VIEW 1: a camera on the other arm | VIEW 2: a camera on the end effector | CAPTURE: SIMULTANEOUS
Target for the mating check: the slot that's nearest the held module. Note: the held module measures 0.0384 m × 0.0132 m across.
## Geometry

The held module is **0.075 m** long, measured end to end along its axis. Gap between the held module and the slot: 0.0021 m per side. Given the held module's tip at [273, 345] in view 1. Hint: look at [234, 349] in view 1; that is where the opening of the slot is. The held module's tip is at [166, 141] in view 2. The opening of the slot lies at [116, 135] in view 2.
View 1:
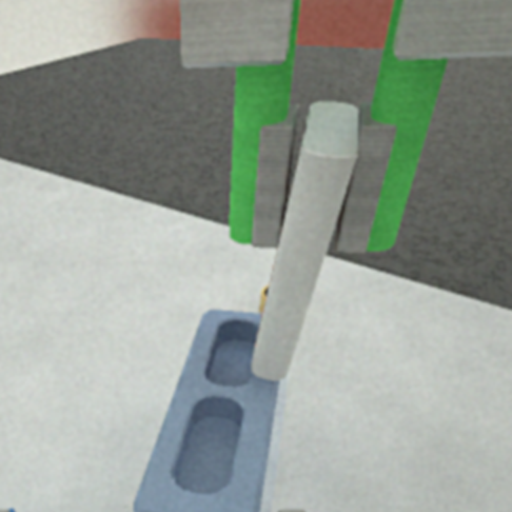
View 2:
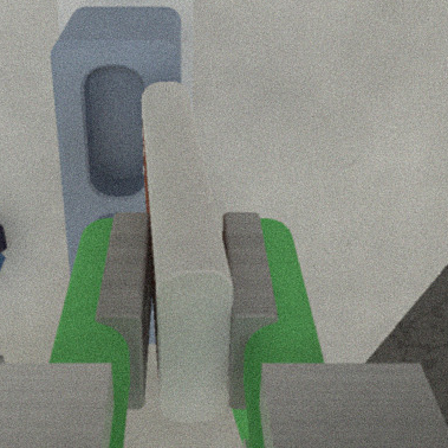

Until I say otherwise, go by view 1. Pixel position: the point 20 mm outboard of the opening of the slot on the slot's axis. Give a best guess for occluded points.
[237, 304]
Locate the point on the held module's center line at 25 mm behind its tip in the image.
[288, 288]
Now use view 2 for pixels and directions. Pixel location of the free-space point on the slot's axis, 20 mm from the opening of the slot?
[108, 170]
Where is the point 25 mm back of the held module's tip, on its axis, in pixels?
[173, 193]
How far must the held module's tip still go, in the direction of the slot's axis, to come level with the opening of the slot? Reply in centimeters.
0.39 cm
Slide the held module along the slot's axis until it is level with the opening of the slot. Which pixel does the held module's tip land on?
[166, 135]
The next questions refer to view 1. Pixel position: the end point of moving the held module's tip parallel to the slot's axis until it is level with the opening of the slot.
[272, 353]
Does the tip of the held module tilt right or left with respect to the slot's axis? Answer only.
Left
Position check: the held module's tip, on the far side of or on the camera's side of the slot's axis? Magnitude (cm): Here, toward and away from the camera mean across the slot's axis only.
0.11 cm to the camera's side
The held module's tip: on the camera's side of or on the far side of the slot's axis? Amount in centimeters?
0.11 cm to the camera's side
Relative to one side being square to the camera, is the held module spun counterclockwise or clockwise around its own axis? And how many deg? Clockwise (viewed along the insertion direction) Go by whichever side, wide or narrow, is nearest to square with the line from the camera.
3.1° counterclockwise
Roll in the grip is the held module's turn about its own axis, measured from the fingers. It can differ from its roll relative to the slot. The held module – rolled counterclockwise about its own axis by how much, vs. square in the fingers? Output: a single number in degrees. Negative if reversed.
-0.2
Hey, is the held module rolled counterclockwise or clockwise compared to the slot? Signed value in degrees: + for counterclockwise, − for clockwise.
0.0
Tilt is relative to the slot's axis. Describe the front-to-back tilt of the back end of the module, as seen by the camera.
Leaning toward the camera
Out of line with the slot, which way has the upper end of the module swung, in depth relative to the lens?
Toward the lens
